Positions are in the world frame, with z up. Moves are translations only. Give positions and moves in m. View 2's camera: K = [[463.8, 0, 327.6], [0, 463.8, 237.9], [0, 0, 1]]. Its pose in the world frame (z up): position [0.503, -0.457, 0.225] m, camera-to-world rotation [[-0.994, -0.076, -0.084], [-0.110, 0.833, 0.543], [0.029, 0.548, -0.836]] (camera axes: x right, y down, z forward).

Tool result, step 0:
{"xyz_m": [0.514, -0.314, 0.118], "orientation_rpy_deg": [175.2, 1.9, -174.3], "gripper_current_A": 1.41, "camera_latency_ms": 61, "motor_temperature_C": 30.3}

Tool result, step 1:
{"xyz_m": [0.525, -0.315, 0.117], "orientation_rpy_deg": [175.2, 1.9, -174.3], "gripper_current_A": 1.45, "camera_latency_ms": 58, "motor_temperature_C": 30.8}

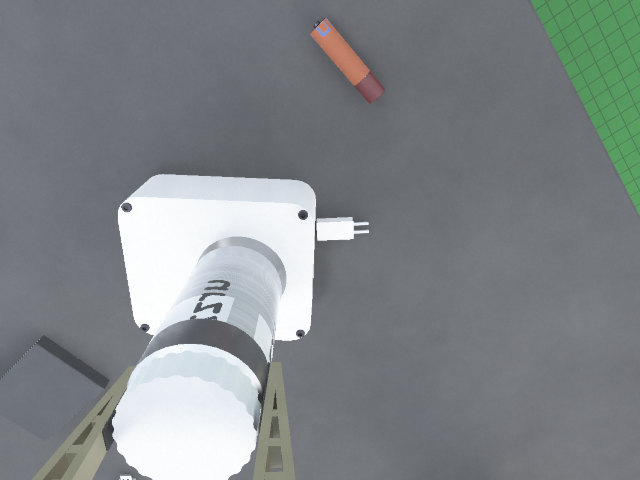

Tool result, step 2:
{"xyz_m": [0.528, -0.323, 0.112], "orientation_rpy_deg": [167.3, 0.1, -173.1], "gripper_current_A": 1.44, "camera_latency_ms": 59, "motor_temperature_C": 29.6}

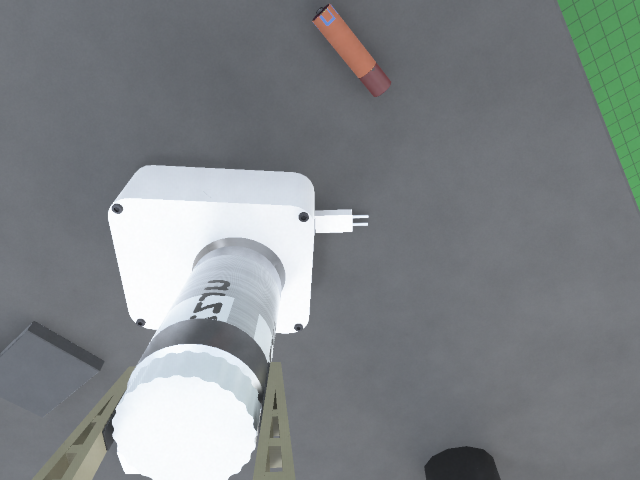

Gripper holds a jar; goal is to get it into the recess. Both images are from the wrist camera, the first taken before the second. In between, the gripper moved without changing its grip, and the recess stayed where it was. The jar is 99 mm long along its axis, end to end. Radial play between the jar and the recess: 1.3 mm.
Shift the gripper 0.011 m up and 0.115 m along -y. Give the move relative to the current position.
[0.000, -0.115, 0.011]
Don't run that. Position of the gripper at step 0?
[0.514, -0.314, 0.118]
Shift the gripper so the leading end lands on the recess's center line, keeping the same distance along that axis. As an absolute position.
[0.528, -0.323, 0.112]
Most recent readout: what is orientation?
[167.3, 0.1, -173.1]
